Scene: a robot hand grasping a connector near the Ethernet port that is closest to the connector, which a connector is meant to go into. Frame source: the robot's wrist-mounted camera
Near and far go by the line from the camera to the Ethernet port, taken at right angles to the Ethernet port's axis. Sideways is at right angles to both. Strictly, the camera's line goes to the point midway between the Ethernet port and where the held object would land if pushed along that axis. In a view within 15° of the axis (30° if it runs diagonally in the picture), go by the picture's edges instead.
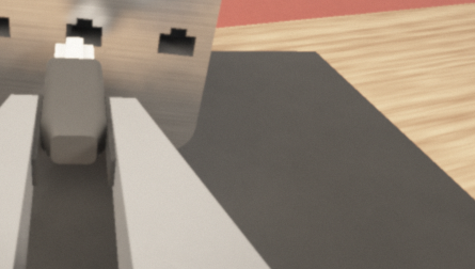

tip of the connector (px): (74, 53)
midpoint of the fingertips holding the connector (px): (74, 107)
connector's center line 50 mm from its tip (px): (73, 145)
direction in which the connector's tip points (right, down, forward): [-0.08, -0.62, 0.78]
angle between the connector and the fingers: 0°
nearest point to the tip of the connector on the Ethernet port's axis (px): (80, 46)
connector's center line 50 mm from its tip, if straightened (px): (42, 143)
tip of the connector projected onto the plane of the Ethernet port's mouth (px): (78, 42)
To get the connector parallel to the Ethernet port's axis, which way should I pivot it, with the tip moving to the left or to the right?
right
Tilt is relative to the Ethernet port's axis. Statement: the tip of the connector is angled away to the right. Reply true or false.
false
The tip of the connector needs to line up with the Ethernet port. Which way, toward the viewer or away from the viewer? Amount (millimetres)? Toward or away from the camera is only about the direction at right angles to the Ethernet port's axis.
toward, 3.2 mm
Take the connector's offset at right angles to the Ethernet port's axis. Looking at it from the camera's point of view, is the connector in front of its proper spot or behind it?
behind
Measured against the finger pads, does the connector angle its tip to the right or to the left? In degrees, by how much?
0°
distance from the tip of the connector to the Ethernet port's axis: 3.4 mm
